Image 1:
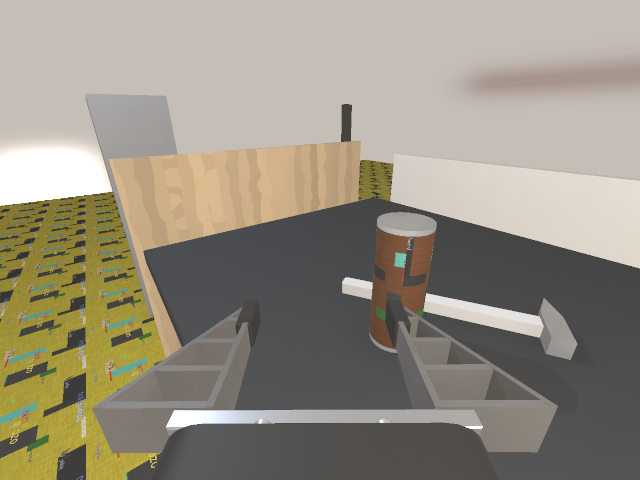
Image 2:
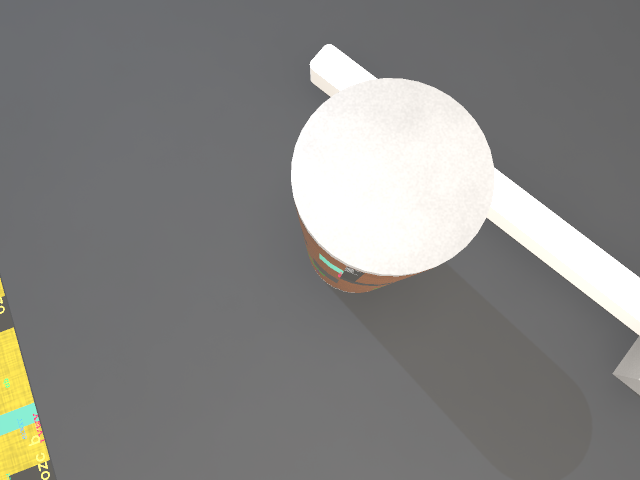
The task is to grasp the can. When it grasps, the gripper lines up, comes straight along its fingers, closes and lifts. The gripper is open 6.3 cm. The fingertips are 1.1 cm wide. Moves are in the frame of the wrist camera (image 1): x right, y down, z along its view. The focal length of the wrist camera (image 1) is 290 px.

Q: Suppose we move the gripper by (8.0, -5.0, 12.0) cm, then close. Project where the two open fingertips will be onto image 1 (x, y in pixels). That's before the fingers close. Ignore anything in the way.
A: (374, 224) and (443, 224)

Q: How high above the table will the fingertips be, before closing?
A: 13.2 cm

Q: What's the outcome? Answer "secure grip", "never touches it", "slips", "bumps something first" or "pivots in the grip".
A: secure grip

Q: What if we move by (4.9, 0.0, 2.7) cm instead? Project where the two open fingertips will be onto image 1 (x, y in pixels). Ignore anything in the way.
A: (350, 300) and (457, 299)

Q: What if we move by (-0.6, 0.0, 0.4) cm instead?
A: (249, 309) and (371, 309)

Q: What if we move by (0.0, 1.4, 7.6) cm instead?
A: (280, 305) and (363, 304)

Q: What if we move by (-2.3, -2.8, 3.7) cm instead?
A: (235, 252) and (335, 251)

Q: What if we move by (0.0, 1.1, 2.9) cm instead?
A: (269, 317) and (374, 316)

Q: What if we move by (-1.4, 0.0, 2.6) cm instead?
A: (245, 300) and (352, 300)

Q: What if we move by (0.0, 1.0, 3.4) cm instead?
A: (271, 313) and (373, 313)

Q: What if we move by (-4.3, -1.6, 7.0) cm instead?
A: (221, 266) and (306, 265)
